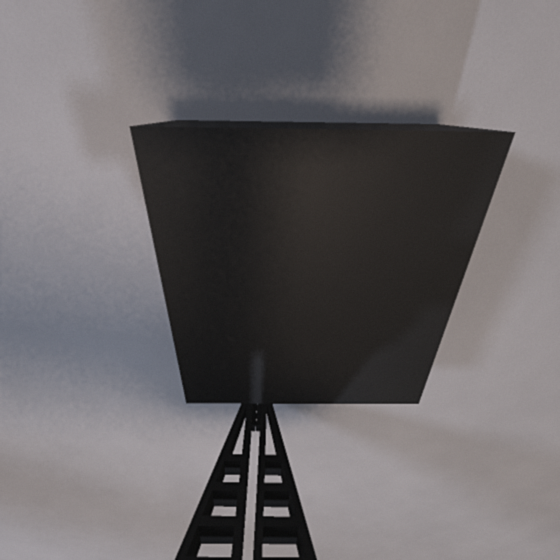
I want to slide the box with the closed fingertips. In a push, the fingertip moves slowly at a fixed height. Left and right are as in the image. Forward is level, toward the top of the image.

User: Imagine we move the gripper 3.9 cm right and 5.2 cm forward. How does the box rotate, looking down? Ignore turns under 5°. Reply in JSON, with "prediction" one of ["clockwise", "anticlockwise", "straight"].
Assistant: {"prediction": "anticlockwise"}

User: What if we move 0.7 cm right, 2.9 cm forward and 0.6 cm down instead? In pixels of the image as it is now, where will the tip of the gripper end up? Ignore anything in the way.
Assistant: [270, 342]

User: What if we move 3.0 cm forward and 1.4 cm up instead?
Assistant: [252, 376]

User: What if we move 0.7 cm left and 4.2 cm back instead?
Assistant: [246, 453]

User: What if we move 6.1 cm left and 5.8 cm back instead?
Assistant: [150, 471]
